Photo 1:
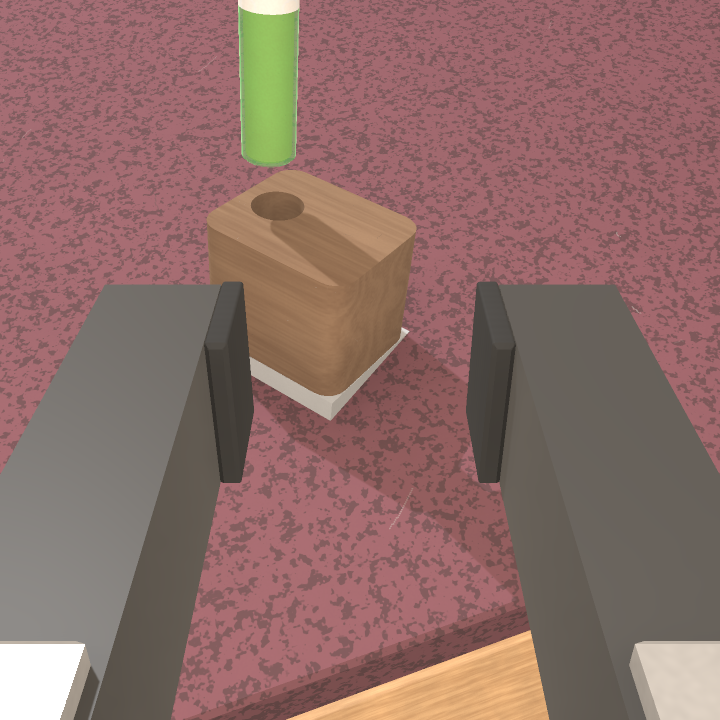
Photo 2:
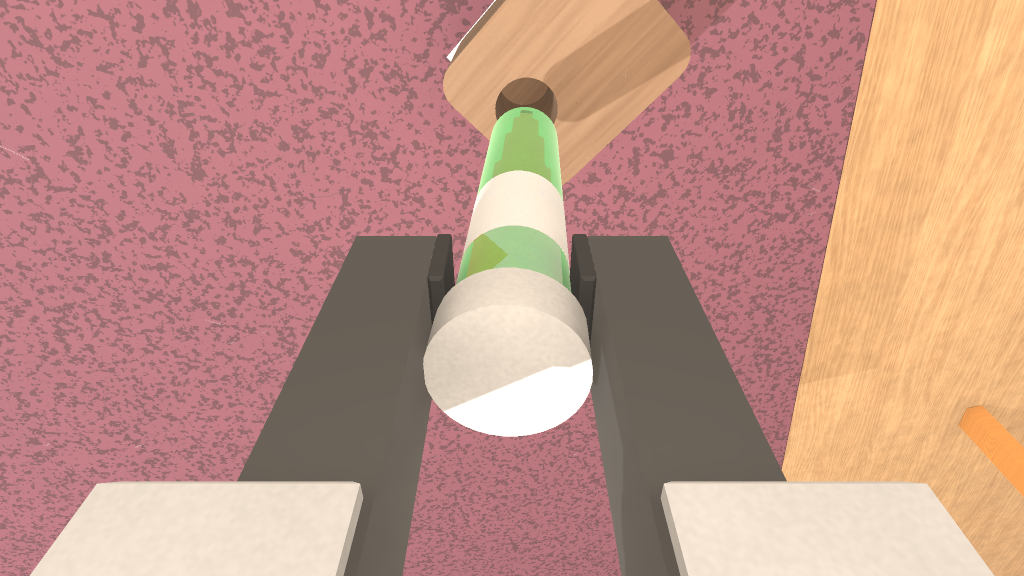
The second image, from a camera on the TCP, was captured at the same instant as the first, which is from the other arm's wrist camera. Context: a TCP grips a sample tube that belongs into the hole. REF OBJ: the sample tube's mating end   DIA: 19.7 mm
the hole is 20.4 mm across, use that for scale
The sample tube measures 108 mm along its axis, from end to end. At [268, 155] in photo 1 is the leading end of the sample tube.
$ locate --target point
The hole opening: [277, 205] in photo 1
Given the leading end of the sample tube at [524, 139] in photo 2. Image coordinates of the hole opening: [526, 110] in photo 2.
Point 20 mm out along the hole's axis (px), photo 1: [278, 158]
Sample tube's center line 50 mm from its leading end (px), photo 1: [268, 15]
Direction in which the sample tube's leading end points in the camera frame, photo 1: [-0.07, 0.76, 0.64]
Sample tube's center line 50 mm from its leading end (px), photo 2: [519, 207]
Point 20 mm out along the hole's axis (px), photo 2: [527, 127]
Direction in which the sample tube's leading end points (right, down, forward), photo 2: [0.04, -0.53, 0.85]
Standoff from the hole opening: 20.6 mm
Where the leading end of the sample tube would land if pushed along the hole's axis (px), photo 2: [523, 120]
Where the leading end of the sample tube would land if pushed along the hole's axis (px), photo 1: [268, 204]
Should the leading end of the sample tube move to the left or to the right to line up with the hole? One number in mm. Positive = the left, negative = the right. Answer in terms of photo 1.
-3.5
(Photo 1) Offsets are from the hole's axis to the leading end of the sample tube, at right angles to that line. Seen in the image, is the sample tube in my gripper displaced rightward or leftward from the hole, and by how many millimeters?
Leftward, 3.5 mm
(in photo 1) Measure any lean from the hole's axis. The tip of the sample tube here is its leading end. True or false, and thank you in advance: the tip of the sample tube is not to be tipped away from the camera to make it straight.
False
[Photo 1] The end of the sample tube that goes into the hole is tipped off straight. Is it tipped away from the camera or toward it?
toward
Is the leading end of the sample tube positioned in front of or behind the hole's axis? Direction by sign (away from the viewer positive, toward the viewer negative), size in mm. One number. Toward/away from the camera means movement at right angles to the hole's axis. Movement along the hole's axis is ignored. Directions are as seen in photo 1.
0.7
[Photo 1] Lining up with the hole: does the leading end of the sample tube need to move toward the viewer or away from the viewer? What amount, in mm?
Toward, 0.7 mm
